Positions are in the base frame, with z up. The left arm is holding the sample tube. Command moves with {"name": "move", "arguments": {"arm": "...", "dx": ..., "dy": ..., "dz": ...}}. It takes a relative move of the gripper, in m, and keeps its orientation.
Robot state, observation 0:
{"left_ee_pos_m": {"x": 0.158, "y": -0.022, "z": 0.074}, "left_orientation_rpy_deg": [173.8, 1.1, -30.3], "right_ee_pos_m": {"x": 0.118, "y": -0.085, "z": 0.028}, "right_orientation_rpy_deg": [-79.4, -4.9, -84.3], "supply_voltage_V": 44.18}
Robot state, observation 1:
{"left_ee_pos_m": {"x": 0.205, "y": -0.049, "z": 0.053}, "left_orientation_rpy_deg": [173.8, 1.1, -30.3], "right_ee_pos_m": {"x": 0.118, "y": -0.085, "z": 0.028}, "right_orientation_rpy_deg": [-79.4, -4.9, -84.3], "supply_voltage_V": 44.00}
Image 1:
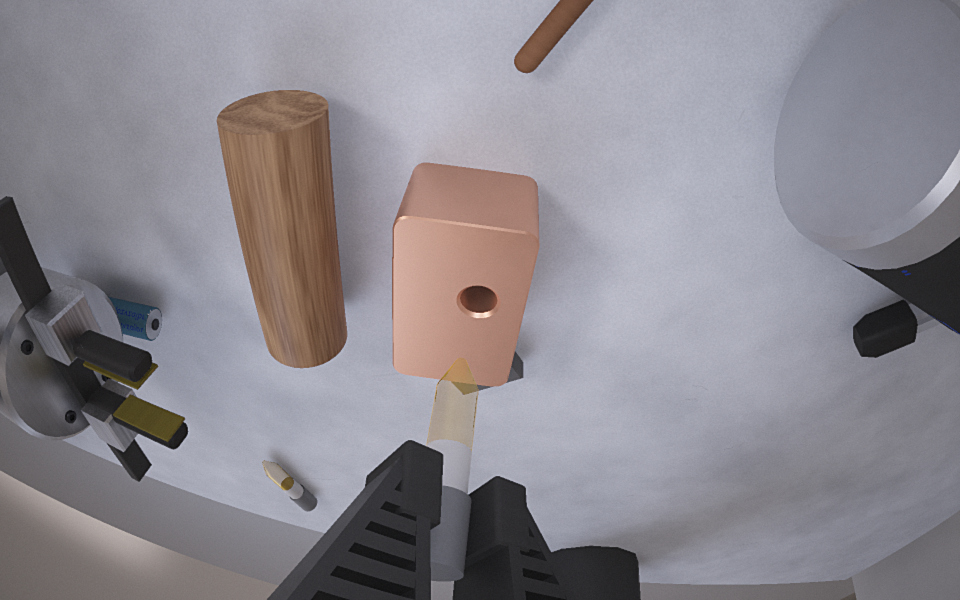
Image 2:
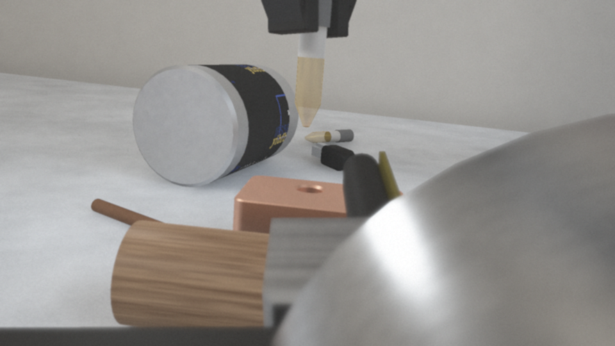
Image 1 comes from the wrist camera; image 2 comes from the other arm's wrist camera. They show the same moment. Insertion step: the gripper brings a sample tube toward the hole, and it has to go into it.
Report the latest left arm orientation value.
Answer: [173.8, 1.1, -30.3]
